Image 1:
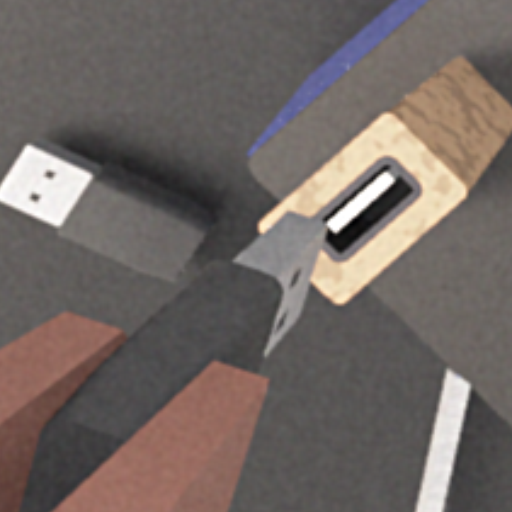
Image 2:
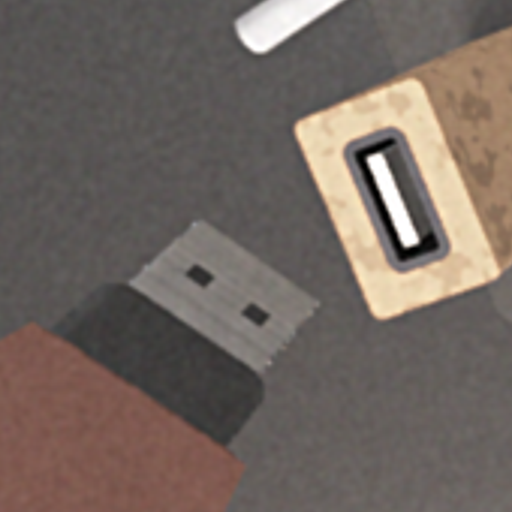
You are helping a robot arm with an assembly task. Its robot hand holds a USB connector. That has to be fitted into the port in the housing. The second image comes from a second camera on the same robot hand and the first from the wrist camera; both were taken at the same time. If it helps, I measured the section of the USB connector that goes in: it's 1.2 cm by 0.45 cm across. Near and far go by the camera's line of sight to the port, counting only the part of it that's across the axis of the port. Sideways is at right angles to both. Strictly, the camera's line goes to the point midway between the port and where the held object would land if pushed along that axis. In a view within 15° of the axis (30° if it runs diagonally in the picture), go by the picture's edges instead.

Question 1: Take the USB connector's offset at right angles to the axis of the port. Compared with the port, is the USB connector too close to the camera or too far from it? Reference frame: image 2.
Too far

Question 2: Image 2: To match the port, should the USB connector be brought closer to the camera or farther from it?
Closer

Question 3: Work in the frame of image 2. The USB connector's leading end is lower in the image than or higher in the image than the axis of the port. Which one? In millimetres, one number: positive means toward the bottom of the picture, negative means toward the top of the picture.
-1.4

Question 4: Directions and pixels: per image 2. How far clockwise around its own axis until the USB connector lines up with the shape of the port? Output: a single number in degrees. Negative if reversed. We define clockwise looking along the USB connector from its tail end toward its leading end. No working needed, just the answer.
27.2

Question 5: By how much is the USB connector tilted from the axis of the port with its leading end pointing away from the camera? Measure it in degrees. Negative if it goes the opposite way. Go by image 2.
0.3

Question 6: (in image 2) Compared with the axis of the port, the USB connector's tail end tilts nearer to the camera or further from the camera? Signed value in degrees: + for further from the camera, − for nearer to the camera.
-0.3
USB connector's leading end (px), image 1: [293, 263]
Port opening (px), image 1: [363, 209]
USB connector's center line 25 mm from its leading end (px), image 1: [147, 419]
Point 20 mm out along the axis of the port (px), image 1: [303, 270]
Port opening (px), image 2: [396, 200]
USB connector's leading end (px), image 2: [246, 277]
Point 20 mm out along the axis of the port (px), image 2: [282, 274]
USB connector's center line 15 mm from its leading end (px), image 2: [147, 382]
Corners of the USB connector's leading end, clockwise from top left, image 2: [201, 216], [321, 301], [291, 336], [171, 253]
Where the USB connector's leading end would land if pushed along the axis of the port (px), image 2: [381, 194]
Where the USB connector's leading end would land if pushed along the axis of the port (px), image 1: [362, 195]

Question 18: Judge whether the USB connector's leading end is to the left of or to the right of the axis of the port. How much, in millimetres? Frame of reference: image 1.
0.0 mm

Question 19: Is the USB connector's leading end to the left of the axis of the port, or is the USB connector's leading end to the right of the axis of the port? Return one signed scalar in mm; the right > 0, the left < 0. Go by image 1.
0.0
